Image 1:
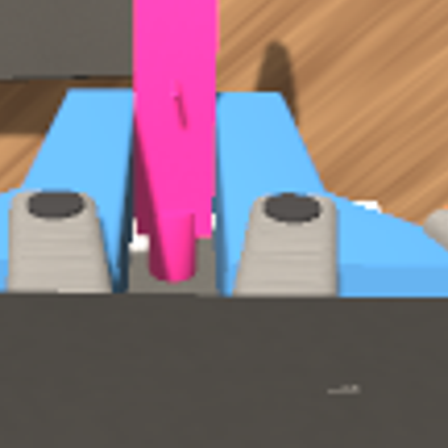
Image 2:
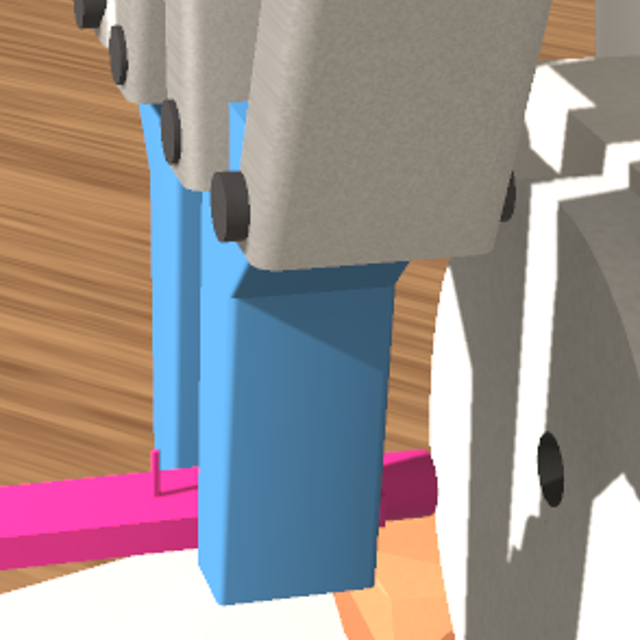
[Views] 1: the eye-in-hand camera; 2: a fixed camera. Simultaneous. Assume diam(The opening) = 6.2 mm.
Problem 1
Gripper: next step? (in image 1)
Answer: It's lined up and straight, so slide it straight in.
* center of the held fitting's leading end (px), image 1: (172,270)
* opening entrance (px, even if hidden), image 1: (171,353)
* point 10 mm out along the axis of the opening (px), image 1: (172,274)
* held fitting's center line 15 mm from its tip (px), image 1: (174,143)
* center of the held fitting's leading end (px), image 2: (428,482)
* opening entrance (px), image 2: (550,469)
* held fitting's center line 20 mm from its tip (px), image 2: (183,508)
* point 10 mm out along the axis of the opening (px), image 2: (433,481)
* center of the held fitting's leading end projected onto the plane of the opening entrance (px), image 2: (550,469)
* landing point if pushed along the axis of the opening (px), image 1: (171,353)
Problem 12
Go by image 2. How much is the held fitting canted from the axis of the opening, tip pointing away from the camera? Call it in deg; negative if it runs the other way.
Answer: 0
